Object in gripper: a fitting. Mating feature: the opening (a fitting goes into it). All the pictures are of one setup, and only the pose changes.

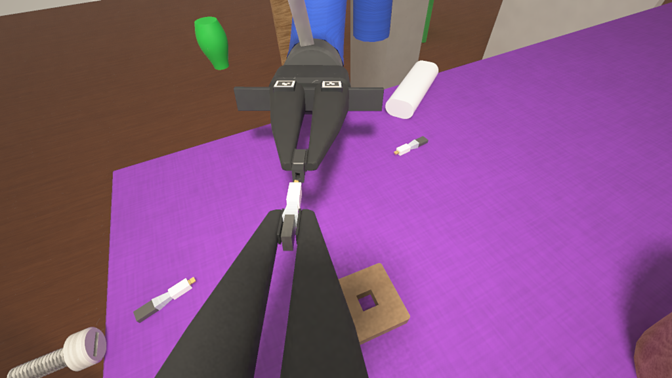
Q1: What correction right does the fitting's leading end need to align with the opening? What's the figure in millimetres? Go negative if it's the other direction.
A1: 0.0
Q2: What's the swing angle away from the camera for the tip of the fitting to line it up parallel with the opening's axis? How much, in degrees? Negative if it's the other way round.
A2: 0

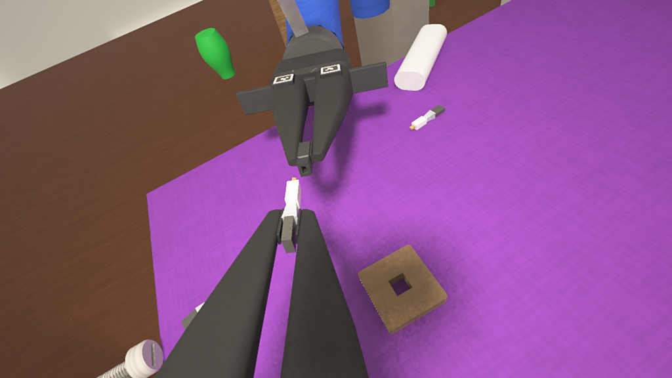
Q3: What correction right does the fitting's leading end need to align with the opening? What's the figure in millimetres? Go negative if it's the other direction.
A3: 4.3
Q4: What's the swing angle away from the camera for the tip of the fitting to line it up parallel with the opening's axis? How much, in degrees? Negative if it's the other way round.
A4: 3

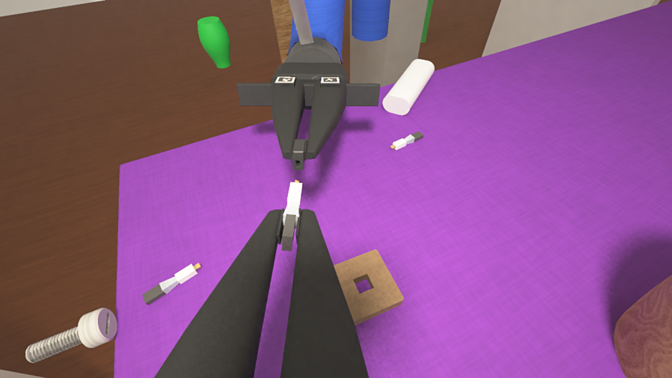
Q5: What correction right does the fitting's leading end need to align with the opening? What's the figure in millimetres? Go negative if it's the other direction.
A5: -1.2
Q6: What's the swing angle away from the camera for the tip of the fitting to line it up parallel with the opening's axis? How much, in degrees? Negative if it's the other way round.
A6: 0

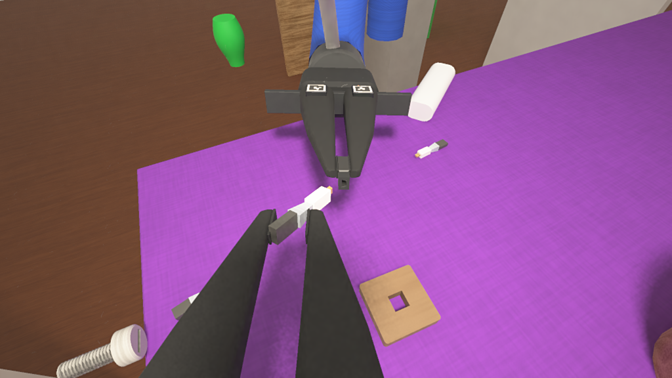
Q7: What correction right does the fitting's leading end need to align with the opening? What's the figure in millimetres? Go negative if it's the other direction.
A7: 7.2
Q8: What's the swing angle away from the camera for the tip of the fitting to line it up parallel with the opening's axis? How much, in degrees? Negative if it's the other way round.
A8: -8

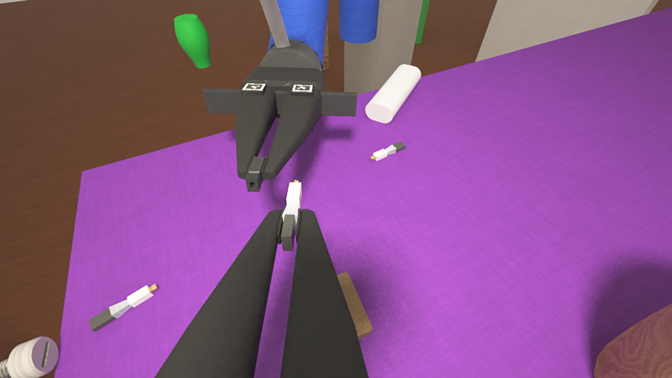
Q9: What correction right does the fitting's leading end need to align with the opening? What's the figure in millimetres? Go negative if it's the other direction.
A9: -21.8
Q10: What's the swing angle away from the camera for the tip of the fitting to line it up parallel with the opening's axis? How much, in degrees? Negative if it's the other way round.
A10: 0

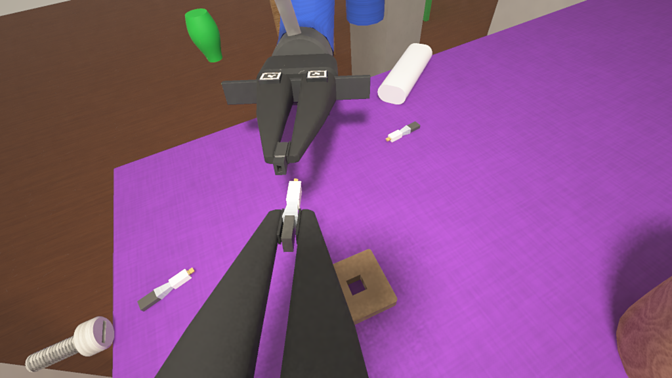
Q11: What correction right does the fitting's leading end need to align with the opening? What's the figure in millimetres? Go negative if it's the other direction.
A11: -10.2
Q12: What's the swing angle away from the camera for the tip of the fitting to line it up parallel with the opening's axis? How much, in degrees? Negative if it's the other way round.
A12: 0

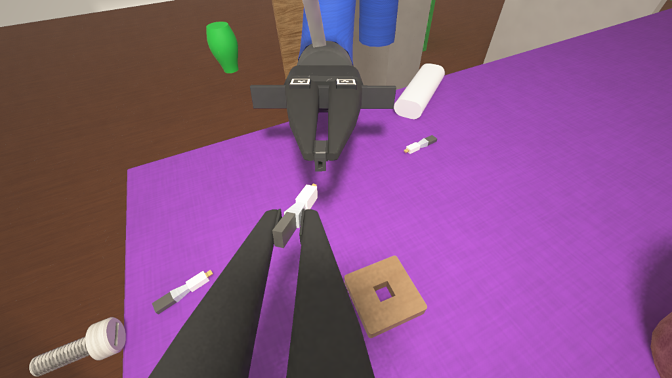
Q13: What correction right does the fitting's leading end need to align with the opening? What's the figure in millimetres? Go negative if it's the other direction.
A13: 2.1
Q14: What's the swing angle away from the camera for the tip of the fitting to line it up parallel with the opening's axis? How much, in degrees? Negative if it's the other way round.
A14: -2

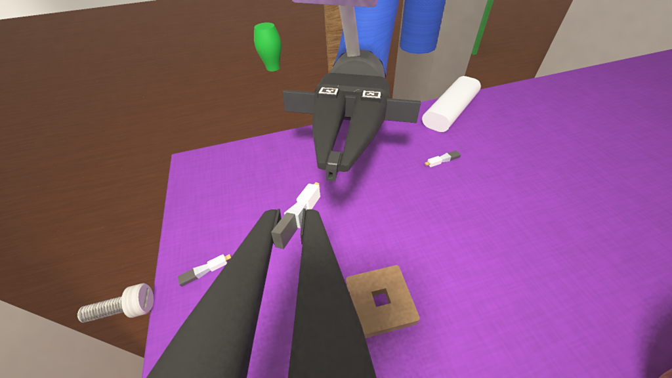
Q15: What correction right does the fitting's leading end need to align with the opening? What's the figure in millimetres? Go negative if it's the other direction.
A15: 5.2
